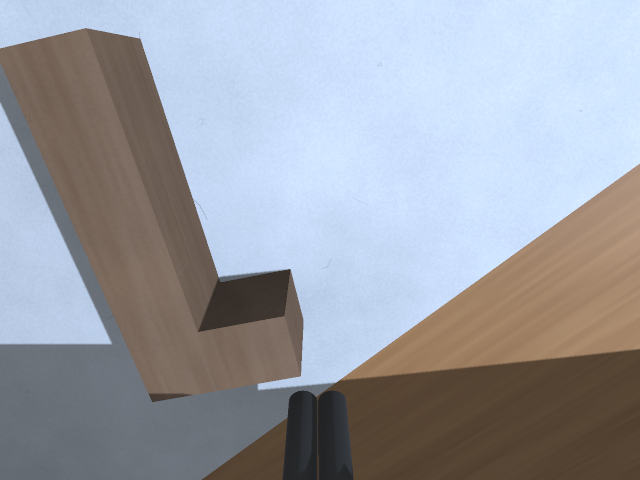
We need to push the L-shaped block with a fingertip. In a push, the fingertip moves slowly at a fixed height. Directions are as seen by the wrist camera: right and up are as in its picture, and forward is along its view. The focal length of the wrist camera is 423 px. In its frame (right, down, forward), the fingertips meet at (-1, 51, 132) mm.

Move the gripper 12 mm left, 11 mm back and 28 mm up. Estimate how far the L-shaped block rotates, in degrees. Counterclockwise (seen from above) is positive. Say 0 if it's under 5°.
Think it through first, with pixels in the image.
The push goes from (317, 403) to (273, 319).
In the image, it goes mostly up.
The center of mass is at (170, 248). Projected to the push's height, it's at (159, 262).
The push's line passes right of the center of mass.
Pushing up, right of the center of mass, turns it counterclockwise.
Answer: 9
